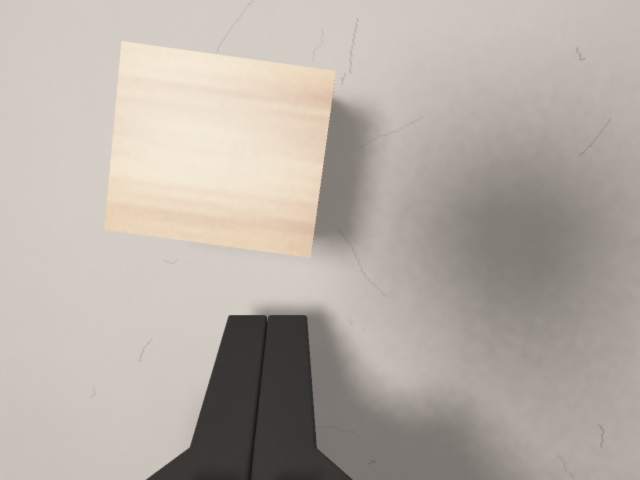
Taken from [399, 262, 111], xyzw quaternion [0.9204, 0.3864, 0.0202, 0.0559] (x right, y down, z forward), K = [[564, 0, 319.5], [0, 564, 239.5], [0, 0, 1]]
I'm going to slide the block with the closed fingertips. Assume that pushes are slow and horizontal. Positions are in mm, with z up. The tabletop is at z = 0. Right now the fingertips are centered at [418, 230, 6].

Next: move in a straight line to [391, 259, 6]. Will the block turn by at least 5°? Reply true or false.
true

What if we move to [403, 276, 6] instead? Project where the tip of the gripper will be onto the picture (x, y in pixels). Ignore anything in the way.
[393, 134]
